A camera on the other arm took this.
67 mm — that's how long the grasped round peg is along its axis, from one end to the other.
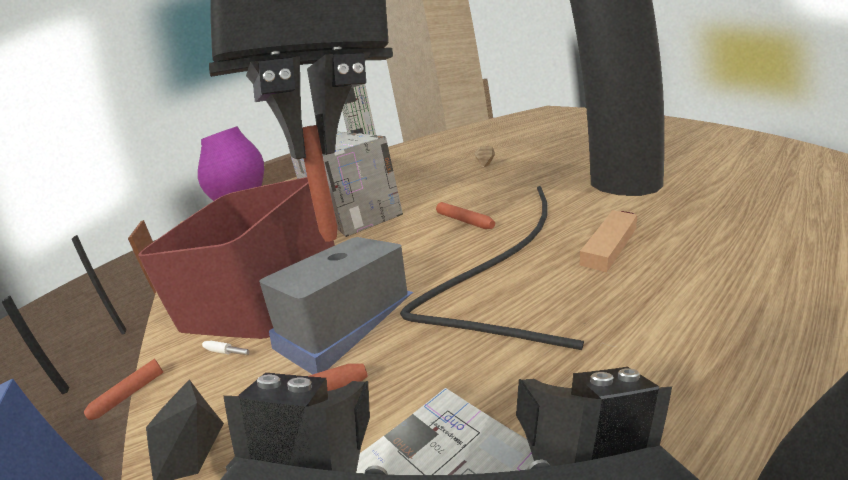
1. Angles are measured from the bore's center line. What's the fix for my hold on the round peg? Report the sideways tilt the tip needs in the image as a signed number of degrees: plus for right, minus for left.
-3°
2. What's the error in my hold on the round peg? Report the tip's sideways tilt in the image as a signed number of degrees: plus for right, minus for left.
3°
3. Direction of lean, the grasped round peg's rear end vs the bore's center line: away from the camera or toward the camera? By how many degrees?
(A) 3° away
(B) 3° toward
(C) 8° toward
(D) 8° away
D
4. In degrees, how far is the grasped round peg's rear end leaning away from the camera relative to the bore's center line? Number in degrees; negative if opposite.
8
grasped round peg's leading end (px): [330, 240]
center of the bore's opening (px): [337, 256]
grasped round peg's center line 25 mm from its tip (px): [321, 198]
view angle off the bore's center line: 70°
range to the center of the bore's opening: 21.9 cm
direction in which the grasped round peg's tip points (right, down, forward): [0.18, 0.96, 0.20]
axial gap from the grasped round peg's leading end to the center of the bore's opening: 11 mm
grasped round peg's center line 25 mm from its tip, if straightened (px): [323, 198]
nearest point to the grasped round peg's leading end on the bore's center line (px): [334, 239]
